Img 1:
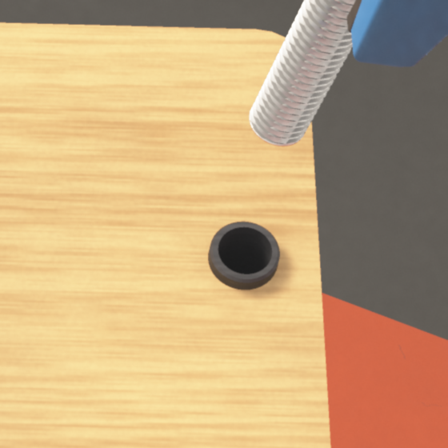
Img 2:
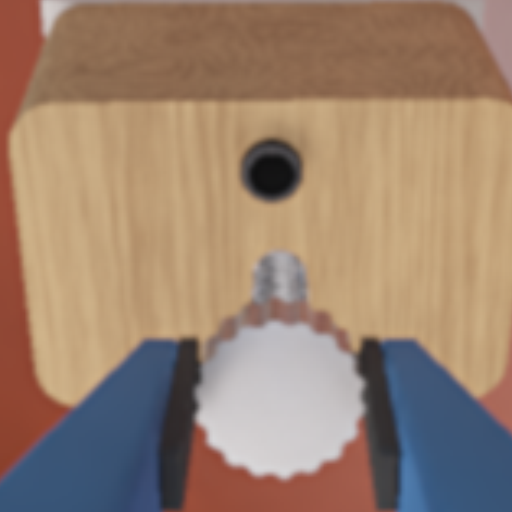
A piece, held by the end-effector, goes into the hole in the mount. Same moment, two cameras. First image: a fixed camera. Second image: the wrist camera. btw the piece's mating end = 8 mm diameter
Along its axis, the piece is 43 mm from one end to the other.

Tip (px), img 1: [276, 123]
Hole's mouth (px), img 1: [245, 250]
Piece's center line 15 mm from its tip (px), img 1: [312, 53]
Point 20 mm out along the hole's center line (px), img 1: [262, 181]
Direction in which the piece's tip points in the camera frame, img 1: [-0.17, 0.47, 0.87]
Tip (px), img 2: [279, 275]
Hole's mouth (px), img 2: [272, 175]
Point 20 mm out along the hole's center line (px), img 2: [276, 228]
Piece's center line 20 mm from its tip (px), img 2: [279, 325]
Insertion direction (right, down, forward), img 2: [-0.04, -0.55, 0.83]
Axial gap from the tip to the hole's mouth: 34.8 mm
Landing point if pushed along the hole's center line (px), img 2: [271, 175]
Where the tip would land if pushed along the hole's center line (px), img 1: [245, 250]

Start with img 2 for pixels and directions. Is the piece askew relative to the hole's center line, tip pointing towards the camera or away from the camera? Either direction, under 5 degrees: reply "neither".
Away

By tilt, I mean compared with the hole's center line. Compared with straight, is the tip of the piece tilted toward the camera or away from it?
The tip is tilted 10° away from the camera.

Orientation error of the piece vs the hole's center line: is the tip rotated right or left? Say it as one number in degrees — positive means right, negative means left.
1

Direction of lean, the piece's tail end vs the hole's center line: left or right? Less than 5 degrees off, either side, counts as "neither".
neither
